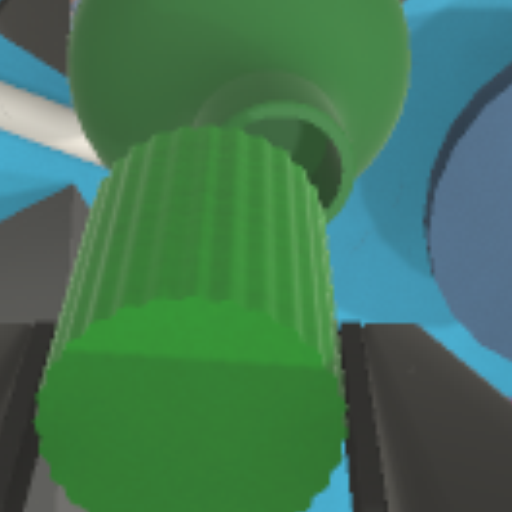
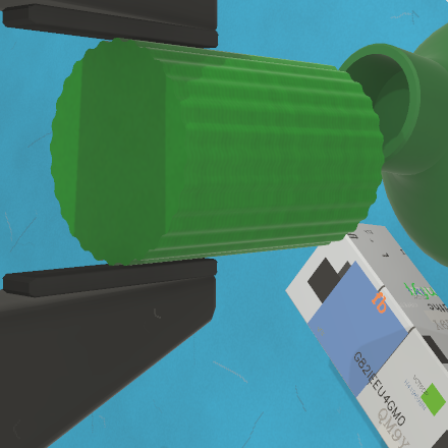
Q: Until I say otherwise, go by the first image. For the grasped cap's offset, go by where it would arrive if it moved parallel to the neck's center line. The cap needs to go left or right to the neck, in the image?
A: Right
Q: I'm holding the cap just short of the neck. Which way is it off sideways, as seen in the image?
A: Left.
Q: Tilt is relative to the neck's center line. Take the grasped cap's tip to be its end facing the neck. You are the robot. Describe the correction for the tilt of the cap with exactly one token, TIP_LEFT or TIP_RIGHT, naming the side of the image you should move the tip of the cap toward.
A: TIP_LEFT
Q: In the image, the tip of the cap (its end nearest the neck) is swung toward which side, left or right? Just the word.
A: right
